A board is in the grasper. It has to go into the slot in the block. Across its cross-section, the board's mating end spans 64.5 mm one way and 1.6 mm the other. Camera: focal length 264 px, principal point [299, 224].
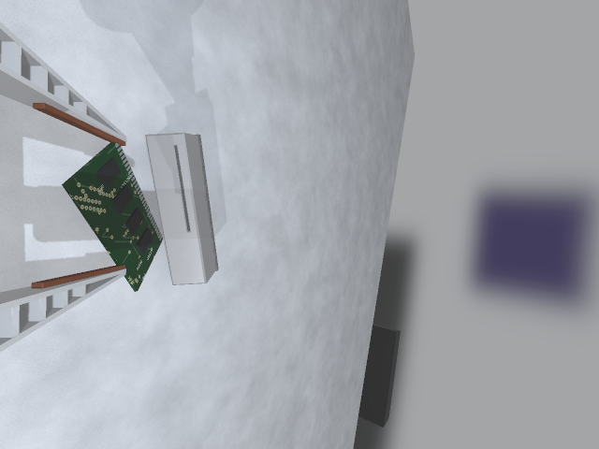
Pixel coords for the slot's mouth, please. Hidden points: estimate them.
[182, 190]

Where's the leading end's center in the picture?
[142, 196]

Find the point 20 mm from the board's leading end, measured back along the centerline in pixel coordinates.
[126, 219]

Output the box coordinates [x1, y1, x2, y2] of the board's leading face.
[115, 141, 162, 237]

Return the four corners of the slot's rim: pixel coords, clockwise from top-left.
[173, 146], [176, 146], [189, 230], [187, 230]

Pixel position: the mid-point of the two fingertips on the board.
[122, 205]

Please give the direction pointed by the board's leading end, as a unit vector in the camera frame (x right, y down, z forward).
[-0.05, -0.66, 0.75]

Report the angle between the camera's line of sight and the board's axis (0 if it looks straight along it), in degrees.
43

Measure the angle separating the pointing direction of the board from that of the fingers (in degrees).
42

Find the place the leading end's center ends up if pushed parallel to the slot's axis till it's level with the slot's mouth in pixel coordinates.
[184, 185]

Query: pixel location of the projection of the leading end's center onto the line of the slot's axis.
[138, 202]

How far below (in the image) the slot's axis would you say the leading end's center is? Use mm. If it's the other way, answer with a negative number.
-2.5

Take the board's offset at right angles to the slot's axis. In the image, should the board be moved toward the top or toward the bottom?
Bottom

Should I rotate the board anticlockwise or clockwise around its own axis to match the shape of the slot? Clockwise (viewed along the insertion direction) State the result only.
Anticlockwise

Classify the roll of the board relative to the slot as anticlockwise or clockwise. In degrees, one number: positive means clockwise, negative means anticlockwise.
3

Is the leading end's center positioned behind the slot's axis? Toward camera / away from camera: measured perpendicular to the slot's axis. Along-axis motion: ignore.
No

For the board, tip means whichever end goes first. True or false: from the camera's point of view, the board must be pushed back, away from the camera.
True

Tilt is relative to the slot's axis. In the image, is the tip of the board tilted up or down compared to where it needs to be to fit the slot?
up

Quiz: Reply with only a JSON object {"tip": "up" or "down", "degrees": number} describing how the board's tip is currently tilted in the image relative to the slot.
{"tip": "up", "degrees": 27}
